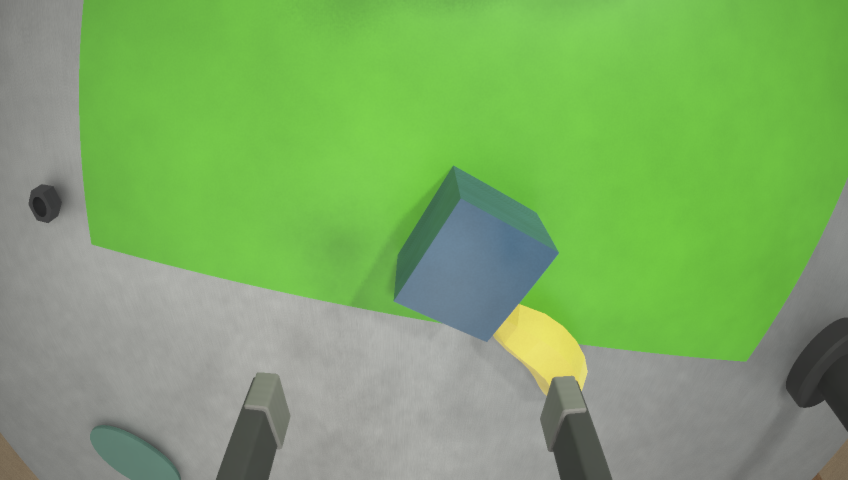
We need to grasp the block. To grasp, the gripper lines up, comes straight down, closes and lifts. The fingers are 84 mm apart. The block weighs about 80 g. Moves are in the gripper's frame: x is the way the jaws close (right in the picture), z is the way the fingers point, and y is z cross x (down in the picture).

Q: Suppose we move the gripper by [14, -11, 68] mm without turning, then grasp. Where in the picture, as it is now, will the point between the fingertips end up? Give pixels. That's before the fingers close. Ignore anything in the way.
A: [449, 261]

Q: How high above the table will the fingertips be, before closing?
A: 20 mm

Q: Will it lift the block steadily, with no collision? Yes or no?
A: Yes

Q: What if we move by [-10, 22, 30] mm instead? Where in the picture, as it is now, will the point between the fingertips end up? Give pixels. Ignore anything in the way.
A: [389, 380]

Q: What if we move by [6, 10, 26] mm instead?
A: [432, 366]

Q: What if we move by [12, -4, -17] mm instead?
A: [457, 437]

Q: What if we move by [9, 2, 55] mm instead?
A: [436, 305]

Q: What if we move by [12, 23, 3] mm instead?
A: [449, 438]

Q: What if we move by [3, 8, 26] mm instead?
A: [424, 364]

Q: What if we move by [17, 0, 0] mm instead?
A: [468, 402]
